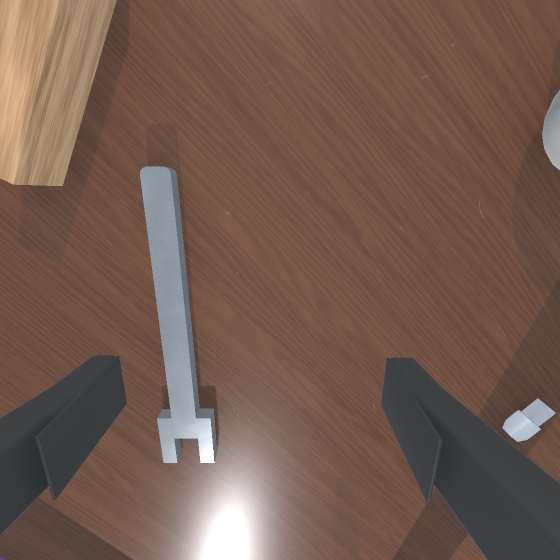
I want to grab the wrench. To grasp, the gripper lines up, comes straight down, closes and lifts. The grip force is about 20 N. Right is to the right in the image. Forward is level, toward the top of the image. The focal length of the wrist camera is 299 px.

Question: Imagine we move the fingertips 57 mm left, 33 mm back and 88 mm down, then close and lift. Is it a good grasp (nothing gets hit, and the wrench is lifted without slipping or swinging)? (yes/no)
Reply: yes

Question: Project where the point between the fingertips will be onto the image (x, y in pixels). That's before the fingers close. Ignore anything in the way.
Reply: (183, 344)

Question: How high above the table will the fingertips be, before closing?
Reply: 2 mm

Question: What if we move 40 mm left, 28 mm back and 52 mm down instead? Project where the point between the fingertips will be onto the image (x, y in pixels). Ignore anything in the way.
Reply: (192, 367)

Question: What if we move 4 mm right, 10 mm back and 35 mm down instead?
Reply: (268, 355)
